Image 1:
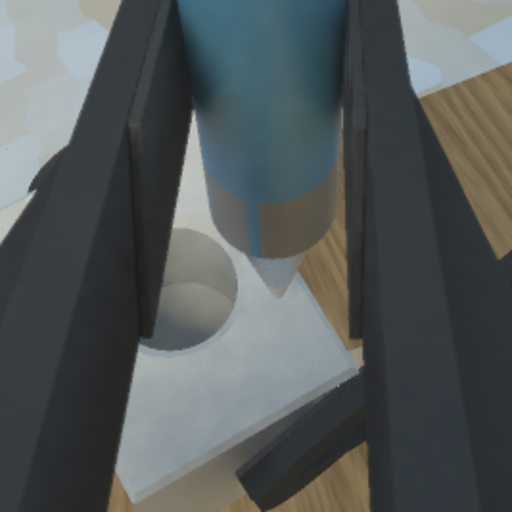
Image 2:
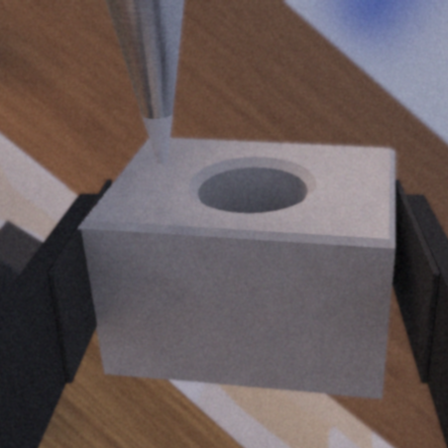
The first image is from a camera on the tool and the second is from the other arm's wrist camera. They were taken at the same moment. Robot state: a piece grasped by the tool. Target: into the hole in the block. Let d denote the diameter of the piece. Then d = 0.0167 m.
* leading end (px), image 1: (278, 293)
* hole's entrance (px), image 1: (172, 284)
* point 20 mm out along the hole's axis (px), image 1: (160, 234)
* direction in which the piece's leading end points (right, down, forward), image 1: [-0.01, 0.51, 0.86]
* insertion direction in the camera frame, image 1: [-0.01, 0.51, 0.86]
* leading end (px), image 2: (162, 161)
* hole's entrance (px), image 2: (252, 182)
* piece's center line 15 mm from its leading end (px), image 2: (153, 74)
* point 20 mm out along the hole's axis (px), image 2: (249, 78)
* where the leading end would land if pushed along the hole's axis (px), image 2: (167, 209)
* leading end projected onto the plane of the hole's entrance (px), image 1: (279, 314)
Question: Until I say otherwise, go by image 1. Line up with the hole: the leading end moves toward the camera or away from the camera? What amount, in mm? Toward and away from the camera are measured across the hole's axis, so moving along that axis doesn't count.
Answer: 7.8 mm away
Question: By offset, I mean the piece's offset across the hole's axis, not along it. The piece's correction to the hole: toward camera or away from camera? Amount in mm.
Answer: Away from camera, 7.8 mm.
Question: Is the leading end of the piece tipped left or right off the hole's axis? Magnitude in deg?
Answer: 0°
